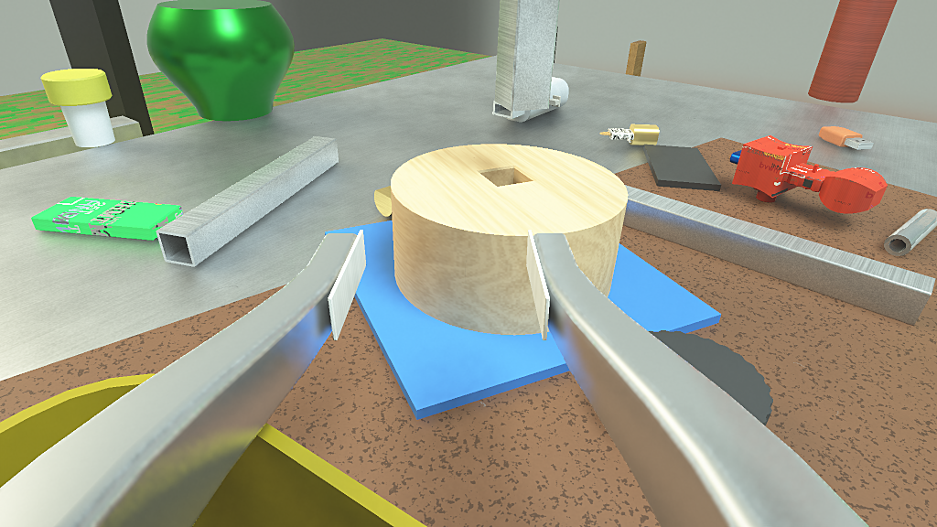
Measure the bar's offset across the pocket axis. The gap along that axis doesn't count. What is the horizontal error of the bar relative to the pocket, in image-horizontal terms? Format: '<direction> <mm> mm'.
right 3.5 mm

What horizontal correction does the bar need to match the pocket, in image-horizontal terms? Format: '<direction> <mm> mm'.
left 3.5 mm
